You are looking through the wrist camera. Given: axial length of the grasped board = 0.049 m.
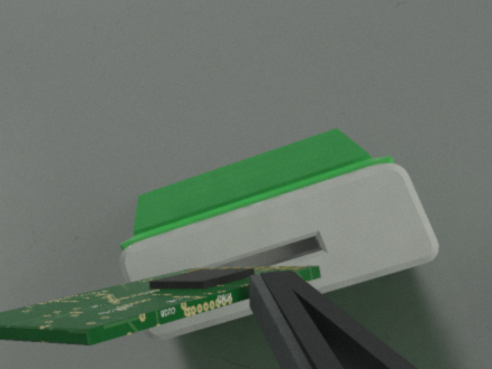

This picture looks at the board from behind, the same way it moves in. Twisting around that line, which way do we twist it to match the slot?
Counterclockwise.

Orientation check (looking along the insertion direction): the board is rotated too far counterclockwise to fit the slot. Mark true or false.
False

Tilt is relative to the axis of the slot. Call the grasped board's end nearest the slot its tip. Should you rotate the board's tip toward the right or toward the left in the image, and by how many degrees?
Toward the left, 30.5°

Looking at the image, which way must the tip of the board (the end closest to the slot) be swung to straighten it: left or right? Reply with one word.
left

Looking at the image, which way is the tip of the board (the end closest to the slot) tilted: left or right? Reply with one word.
right

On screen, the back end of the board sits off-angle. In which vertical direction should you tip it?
Up
